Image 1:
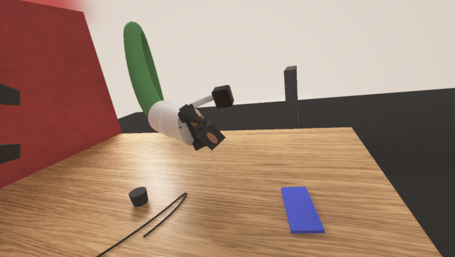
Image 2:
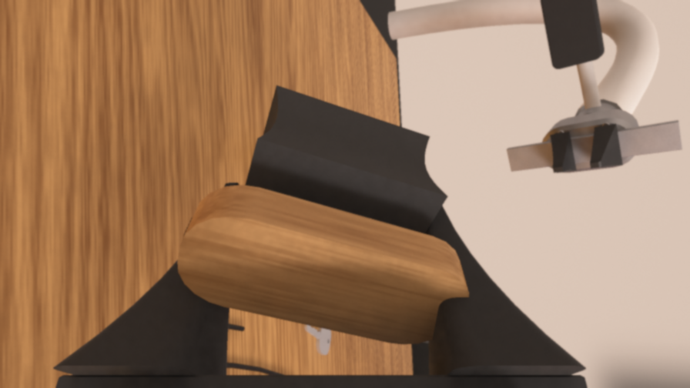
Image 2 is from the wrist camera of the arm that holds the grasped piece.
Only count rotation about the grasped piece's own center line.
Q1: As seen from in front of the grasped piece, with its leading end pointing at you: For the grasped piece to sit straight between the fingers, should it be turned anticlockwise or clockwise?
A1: clockwise
